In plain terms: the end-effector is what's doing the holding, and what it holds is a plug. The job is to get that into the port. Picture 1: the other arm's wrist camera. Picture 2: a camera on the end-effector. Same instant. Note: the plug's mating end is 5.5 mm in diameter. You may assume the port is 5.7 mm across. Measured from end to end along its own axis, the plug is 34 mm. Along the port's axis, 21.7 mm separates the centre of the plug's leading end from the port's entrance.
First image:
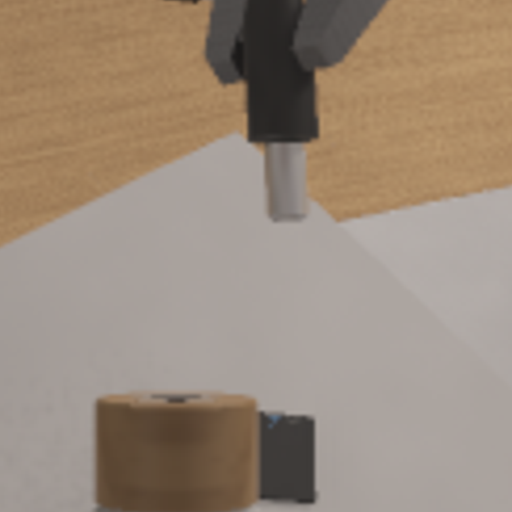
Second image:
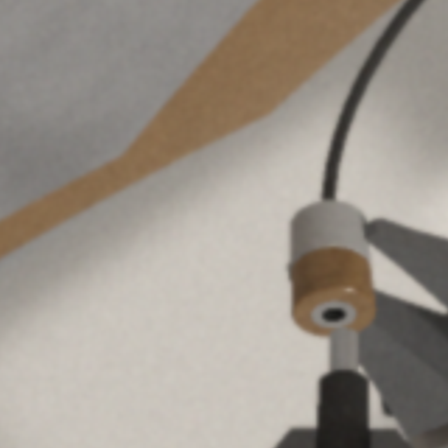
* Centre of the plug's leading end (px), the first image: [288, 221]
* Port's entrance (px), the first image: [176, 398]
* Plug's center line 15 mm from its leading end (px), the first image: [281, 109]
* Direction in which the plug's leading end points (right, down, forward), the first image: [0.05, 0.99, 0.13]
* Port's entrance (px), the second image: [333, 314]
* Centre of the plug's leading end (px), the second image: [343, 332]
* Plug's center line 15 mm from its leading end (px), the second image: [343, 402]
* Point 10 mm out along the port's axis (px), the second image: [336, 351]
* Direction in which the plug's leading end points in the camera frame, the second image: [0.01, -0.86, 0.51]
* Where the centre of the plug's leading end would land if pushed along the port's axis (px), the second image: [337, 245]
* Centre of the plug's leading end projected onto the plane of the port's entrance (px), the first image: [287, 386]
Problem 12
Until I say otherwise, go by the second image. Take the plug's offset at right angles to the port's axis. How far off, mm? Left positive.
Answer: -2 mm
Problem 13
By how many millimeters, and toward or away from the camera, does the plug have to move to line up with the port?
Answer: 24 mm away from the camera.
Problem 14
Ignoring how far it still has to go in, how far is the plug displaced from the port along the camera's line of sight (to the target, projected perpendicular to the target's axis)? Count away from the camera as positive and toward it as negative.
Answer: -24 mm
